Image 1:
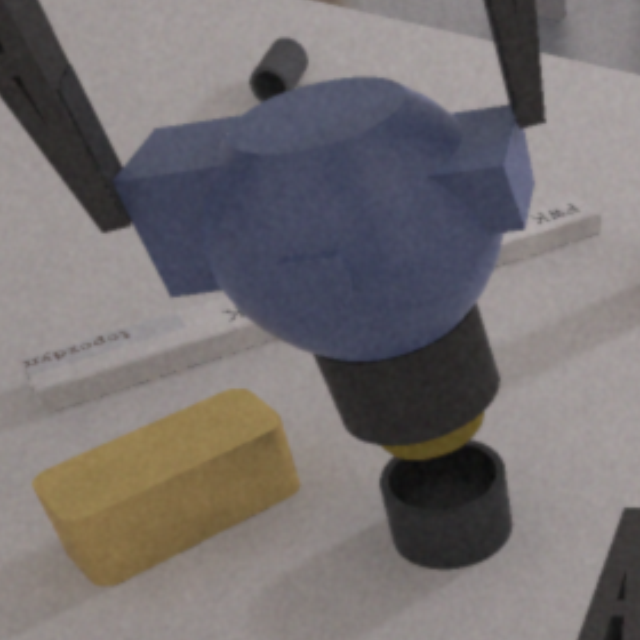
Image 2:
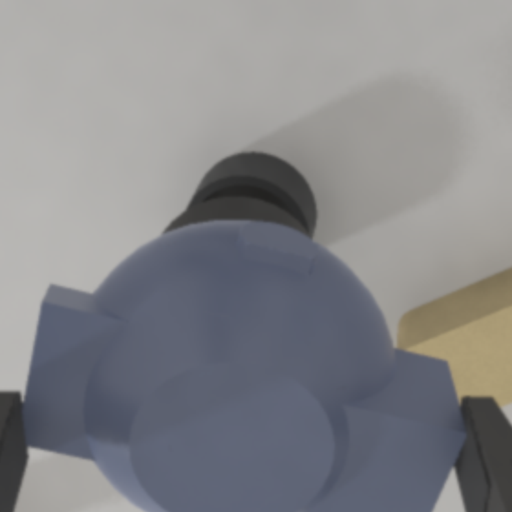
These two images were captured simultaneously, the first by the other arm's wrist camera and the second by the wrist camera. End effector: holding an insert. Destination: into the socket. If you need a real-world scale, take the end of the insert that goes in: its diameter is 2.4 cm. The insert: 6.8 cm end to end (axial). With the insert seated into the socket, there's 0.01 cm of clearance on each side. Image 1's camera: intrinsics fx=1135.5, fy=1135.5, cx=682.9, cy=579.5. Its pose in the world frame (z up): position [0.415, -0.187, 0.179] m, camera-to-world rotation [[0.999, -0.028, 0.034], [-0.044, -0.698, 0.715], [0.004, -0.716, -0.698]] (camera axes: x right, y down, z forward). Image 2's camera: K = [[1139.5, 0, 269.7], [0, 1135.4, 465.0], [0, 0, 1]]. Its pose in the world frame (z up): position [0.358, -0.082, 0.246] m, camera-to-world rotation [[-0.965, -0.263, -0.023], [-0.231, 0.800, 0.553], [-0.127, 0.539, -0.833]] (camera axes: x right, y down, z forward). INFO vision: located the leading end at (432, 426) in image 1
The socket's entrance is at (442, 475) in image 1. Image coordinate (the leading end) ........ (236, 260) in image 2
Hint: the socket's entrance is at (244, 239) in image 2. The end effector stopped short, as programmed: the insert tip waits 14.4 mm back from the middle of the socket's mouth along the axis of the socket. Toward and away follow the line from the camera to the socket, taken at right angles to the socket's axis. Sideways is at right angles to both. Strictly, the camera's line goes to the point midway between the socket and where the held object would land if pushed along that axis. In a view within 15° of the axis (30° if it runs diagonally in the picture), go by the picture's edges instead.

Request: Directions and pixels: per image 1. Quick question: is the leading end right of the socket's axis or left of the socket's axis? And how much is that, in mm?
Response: 0 mm
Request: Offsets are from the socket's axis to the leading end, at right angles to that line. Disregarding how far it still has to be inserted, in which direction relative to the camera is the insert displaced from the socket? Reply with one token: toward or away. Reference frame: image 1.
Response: toward
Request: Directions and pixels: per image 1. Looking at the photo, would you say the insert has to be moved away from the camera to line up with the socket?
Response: Yes
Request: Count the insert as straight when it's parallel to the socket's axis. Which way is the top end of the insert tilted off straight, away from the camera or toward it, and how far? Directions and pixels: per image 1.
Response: Away from the camera, 2 degrees
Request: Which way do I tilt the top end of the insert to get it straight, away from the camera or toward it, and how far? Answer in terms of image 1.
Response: Toward the camera, 2 degrees
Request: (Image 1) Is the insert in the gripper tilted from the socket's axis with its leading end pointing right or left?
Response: Right
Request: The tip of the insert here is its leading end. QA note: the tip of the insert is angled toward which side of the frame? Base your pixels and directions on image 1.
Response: Right
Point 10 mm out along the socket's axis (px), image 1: (436, 439)
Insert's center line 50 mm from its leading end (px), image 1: (352, 210)
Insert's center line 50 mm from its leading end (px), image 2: (233, 389)
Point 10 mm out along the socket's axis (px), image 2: (237, 257)
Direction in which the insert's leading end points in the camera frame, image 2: [-0.01, -0.58, 0.81]
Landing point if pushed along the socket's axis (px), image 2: (246, 234)
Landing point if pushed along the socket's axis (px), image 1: (441, 478)
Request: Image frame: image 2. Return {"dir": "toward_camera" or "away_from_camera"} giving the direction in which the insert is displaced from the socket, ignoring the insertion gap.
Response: {"dir": "toward_camera"}
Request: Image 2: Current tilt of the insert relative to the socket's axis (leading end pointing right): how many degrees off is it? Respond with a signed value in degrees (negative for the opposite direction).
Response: -9
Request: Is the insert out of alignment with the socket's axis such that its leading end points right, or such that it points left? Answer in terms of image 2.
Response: Left
